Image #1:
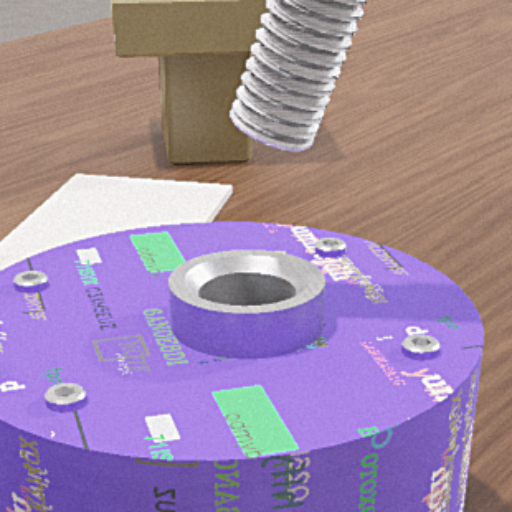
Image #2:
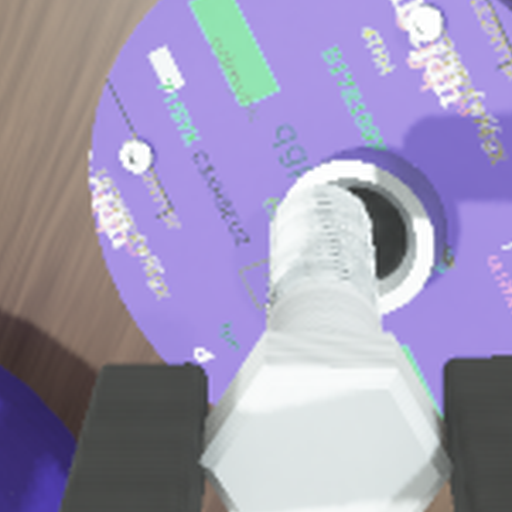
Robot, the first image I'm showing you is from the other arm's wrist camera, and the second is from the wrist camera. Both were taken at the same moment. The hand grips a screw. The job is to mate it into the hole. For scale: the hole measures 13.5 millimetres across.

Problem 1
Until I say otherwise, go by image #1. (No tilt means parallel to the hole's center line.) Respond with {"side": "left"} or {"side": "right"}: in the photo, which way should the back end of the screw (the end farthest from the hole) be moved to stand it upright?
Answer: {"side": "left"}

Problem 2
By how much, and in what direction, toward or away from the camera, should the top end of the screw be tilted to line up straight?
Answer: 5.2° away from the camera

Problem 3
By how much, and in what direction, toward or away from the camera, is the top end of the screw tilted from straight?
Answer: 5.2° toward the camera

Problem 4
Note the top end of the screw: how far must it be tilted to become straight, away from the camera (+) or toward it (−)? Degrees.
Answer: 5.2°

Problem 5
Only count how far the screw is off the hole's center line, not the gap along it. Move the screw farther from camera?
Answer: No

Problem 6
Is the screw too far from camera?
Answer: Yes

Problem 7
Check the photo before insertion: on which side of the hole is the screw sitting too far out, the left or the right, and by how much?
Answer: The right, 3.4 mm
